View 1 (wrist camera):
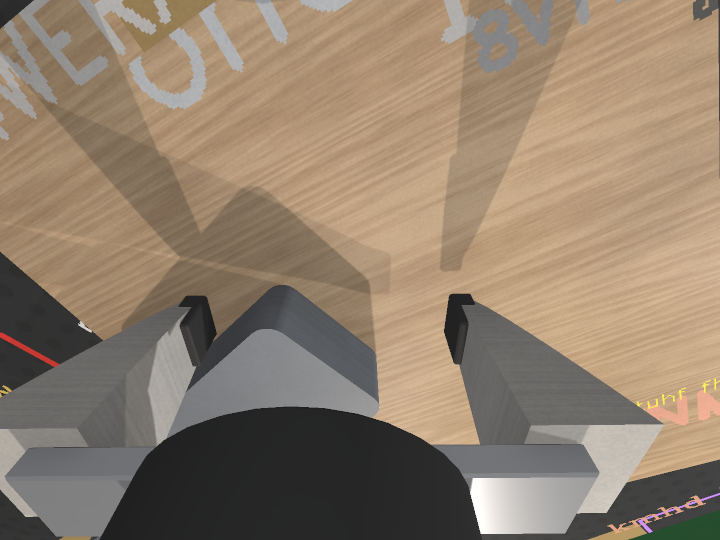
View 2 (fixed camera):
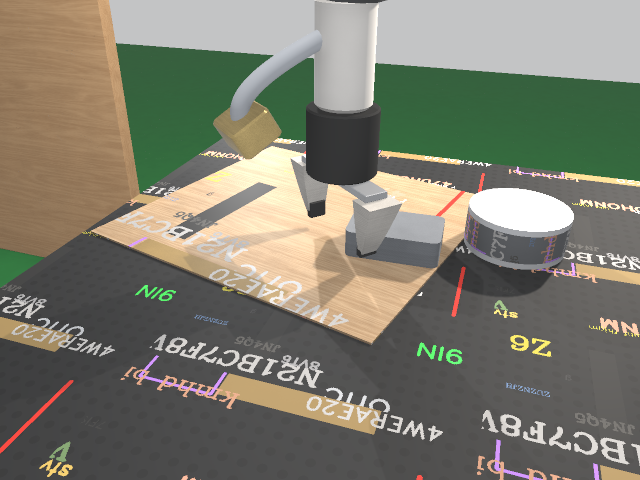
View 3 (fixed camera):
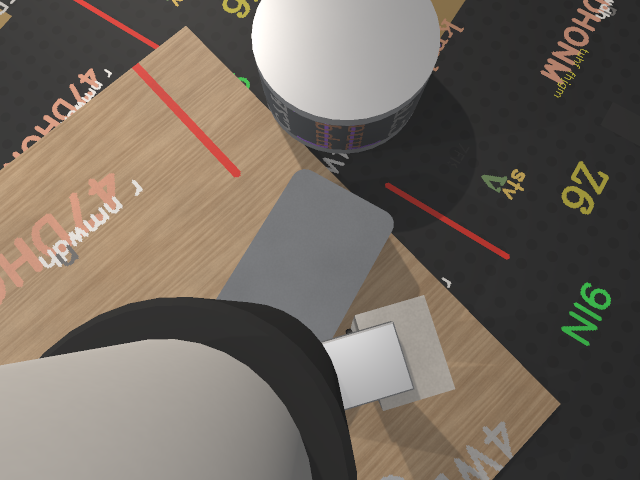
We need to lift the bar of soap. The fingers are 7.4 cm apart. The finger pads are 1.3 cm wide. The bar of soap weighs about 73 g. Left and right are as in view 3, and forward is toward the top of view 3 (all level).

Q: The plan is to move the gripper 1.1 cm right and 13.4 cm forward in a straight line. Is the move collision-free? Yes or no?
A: No
